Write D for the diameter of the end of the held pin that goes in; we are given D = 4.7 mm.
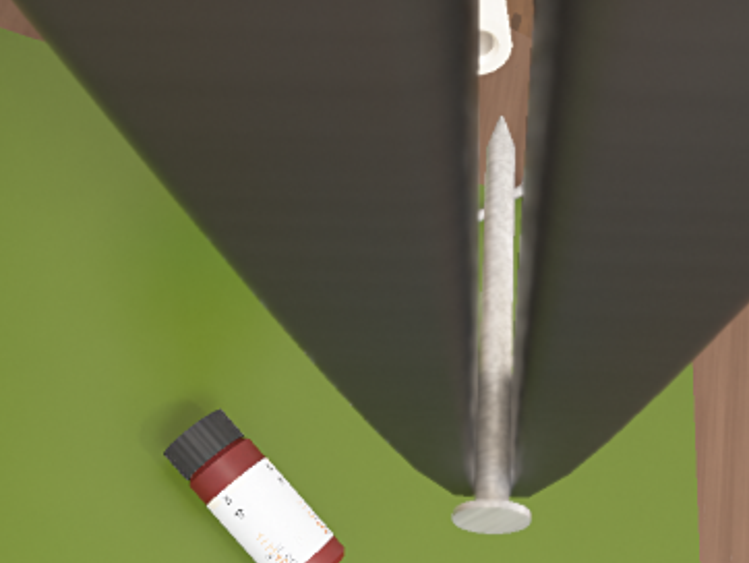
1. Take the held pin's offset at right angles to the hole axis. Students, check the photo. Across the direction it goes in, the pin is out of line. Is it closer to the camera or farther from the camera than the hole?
Farther
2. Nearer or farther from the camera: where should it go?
nearer
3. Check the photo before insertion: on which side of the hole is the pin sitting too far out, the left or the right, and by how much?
The right, 2 mm
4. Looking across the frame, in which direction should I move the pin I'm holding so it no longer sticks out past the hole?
To the left.
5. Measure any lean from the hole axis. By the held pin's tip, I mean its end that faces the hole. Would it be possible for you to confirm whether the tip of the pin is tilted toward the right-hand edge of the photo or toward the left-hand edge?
It is tilted toward the right-hand edge.
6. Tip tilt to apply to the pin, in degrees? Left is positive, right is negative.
+6.8°
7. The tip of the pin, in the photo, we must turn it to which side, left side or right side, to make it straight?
left
